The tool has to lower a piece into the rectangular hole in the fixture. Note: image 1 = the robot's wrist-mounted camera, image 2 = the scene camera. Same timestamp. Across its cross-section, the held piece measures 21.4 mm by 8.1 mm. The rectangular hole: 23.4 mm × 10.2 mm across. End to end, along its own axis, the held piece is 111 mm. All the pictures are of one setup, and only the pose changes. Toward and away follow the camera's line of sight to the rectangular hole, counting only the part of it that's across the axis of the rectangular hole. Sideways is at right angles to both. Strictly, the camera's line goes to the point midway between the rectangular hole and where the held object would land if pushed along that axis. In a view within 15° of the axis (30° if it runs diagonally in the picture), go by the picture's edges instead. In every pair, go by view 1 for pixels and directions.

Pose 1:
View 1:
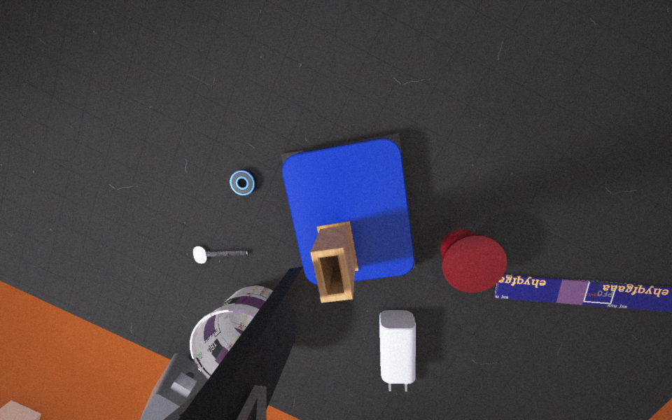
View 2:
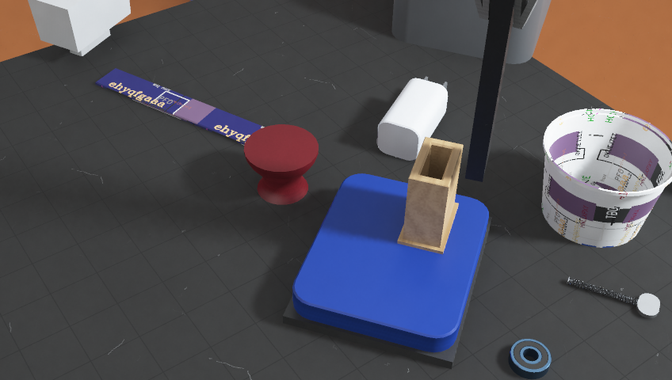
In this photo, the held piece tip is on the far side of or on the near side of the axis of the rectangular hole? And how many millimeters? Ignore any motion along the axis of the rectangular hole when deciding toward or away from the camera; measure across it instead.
10.7 mm to the far side
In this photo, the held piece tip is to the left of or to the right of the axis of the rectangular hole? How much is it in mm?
15.7 mm left
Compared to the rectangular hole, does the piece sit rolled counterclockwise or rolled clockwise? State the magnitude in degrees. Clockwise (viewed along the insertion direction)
2° counterclockwise
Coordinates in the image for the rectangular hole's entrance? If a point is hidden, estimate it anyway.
[332, 276]
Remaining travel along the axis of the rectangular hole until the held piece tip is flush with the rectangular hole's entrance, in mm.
1.2 mm

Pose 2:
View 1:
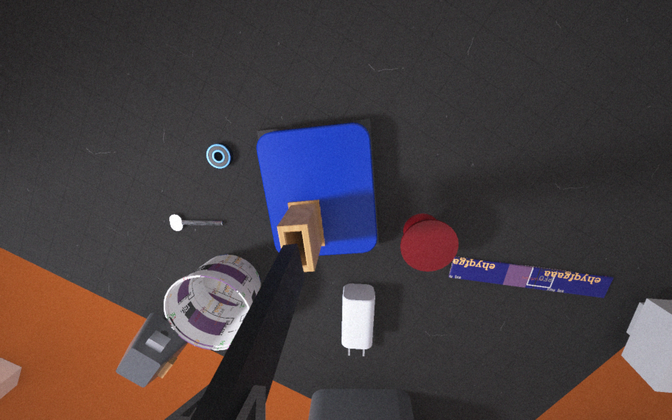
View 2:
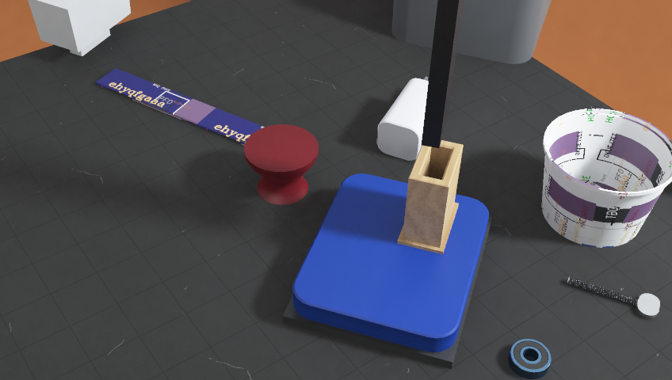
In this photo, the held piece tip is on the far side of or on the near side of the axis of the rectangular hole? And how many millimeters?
2.2 mm to the near side
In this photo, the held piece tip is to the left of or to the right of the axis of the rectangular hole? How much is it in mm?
1.6 mm right
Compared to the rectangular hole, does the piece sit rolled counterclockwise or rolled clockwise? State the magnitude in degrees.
3° counterclockwise
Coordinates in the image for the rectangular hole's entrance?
[296, 249]
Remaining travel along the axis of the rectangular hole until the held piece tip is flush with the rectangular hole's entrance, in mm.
17.1 mm

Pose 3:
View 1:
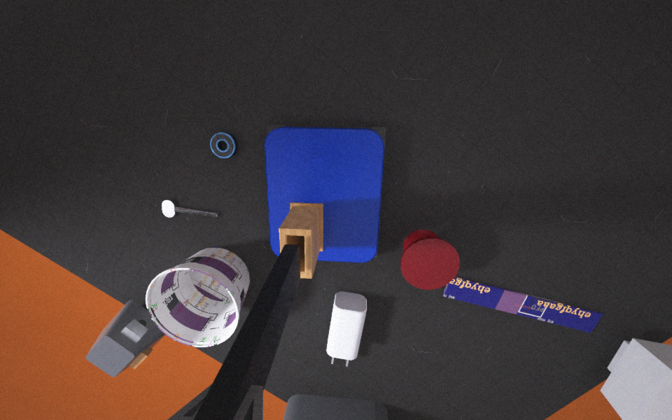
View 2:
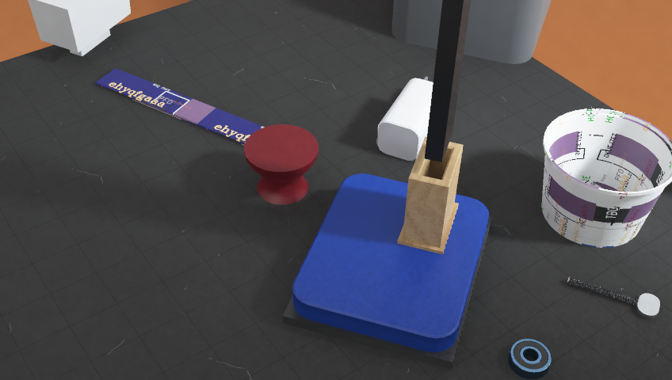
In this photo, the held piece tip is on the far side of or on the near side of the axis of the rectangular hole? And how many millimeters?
0.0 mm
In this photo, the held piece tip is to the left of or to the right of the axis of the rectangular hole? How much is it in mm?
0.0 mm
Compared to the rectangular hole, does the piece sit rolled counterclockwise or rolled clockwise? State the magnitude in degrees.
0°
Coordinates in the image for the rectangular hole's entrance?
[295, 254]
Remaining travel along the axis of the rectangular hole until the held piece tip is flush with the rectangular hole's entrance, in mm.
8.6 mm

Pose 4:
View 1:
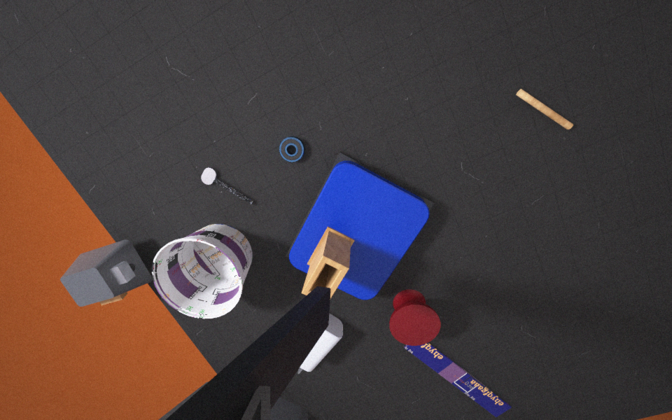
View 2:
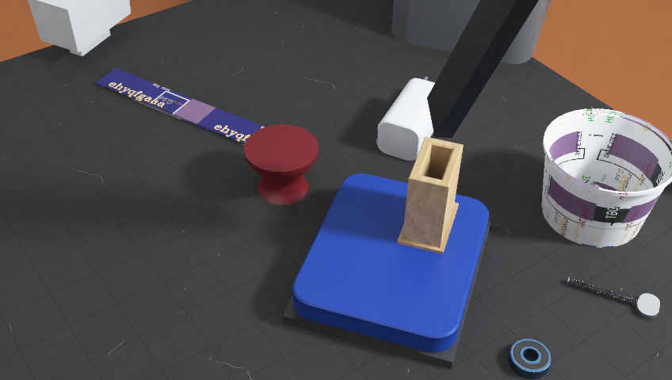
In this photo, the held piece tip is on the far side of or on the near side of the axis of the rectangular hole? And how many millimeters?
1.1 mm to the near side
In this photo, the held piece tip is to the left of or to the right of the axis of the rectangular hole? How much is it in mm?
1.5 mm right
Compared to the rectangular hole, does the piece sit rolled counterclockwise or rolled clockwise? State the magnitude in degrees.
27° counterclockwise
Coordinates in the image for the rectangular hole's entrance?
[324, 281]
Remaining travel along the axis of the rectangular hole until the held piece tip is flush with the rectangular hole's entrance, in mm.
26.1 mm
